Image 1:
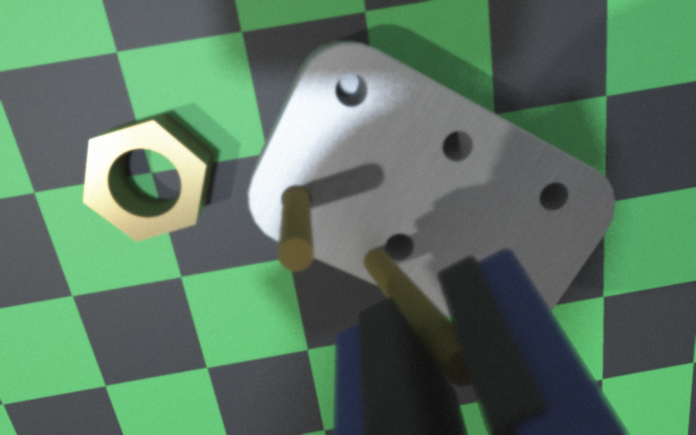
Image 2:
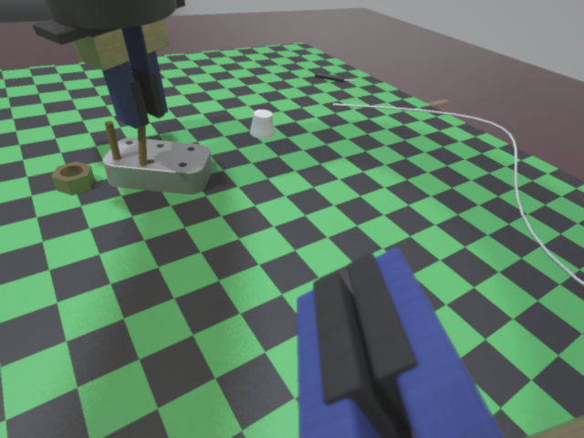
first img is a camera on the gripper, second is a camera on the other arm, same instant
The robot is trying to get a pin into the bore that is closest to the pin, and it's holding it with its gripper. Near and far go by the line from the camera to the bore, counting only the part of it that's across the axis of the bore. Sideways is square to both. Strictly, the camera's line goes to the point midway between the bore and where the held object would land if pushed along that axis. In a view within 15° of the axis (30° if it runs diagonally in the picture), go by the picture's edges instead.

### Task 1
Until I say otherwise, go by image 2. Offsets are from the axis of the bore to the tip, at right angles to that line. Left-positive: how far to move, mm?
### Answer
-5.3 mm
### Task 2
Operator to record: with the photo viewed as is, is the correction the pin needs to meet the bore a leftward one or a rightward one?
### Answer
Rightward
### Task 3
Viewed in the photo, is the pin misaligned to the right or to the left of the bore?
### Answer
Left
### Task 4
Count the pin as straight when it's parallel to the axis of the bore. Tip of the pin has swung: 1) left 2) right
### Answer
1
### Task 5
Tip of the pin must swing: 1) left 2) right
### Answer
2
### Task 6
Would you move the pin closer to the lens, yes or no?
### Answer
No
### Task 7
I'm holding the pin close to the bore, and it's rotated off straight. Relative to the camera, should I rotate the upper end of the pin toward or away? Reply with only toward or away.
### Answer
toward
